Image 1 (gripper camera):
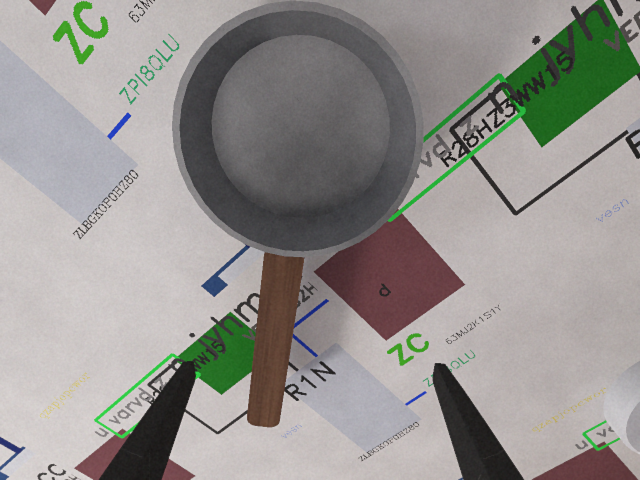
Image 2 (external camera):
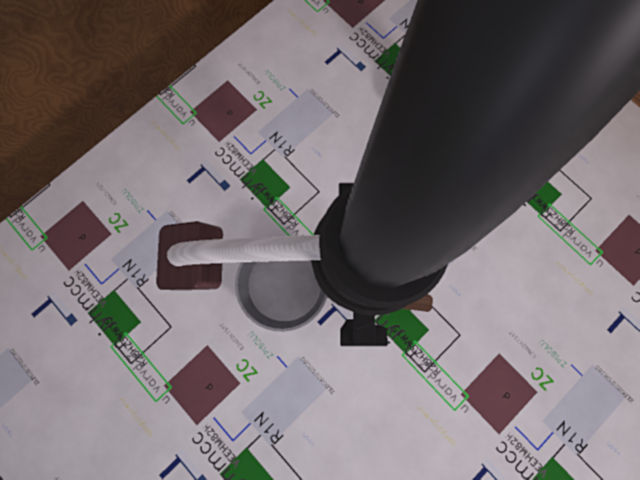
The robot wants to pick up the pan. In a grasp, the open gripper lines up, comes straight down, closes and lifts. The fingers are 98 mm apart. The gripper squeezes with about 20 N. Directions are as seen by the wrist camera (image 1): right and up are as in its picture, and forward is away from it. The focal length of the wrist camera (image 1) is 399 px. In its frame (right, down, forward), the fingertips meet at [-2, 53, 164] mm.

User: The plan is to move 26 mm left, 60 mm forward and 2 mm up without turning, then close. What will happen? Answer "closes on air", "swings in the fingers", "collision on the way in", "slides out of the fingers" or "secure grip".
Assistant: closes on air

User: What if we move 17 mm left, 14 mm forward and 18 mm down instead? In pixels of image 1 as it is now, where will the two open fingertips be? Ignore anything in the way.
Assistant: [167, 399] and [387, 400]

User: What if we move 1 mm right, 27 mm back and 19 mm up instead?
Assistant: [173, 339] and [460, 342]
